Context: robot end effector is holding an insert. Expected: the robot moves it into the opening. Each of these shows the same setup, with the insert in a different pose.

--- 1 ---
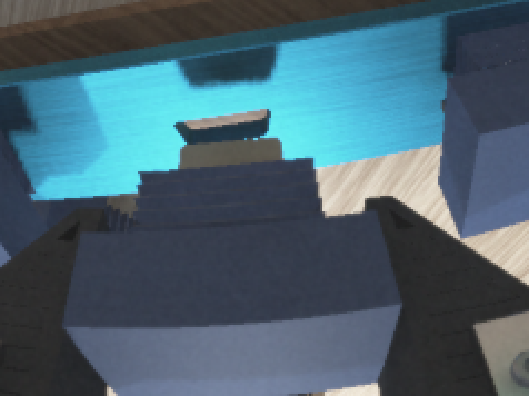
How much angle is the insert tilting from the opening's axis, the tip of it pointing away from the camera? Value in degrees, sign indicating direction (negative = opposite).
-0.2

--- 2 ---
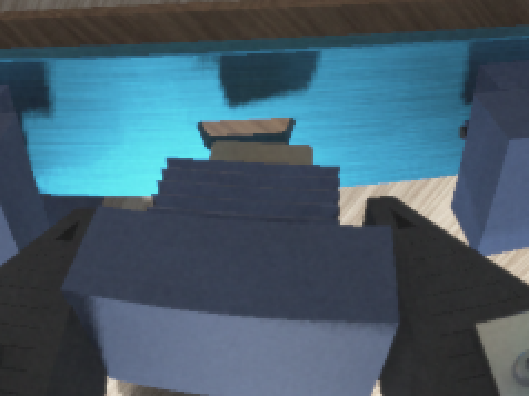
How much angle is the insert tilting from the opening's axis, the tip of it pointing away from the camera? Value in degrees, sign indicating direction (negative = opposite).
-5.5

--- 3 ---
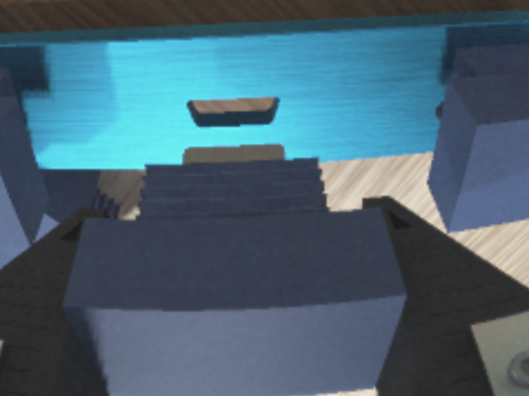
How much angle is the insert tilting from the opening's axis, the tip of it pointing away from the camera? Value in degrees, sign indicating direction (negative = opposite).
0.0

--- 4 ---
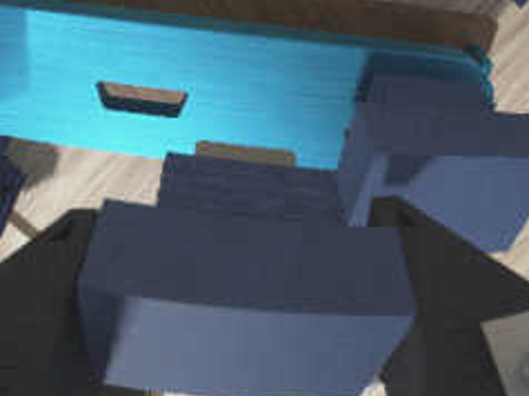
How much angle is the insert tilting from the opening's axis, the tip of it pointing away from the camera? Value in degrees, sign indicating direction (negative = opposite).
-0.4

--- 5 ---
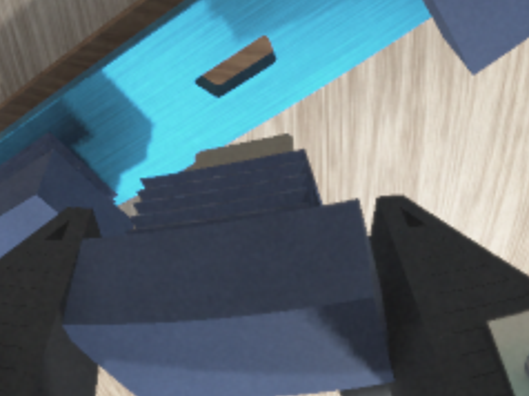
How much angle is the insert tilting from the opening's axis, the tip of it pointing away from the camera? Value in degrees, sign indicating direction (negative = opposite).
-3.5

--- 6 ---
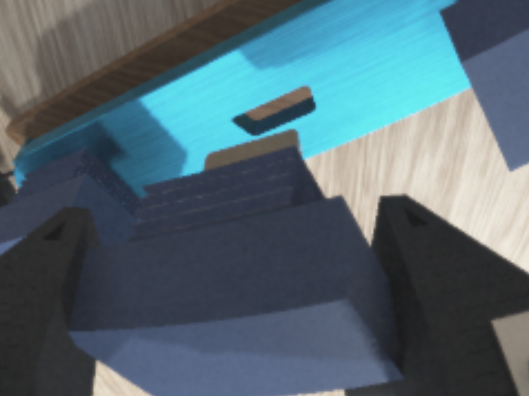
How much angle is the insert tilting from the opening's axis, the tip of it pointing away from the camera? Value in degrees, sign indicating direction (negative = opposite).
0.5

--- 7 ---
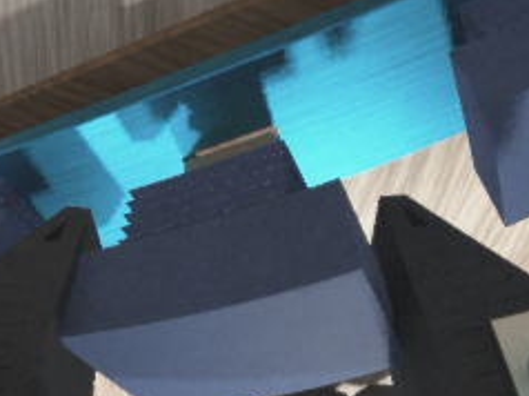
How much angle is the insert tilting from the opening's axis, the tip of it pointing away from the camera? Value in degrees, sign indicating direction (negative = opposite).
-0.1
